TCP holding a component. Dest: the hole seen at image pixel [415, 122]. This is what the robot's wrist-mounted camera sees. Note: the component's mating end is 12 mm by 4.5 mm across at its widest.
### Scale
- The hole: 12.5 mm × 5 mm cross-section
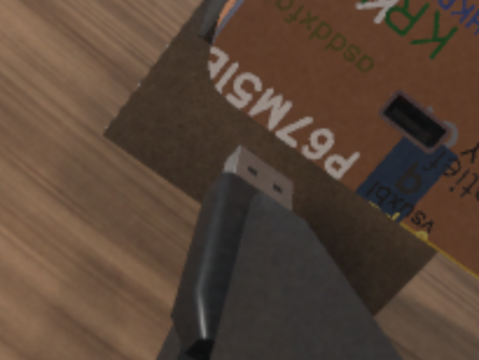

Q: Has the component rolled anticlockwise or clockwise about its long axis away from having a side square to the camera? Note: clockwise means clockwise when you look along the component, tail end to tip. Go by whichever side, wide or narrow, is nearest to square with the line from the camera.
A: Clockwise
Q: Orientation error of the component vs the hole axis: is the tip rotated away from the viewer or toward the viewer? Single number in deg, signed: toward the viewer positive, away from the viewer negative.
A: 4
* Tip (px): [259, 172]
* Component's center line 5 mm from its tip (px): [257, 186]
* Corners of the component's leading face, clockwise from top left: [240, 144], [294, 182], [278, 198], [225, 161]
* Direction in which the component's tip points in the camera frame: [0.07, -0.38, 0.92]
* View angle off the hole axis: 23°
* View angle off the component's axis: 30°
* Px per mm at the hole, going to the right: 5.2
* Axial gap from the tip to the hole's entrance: 9.6 mm
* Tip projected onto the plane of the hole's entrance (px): [260, 151]
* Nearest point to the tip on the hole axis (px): [425, 141]
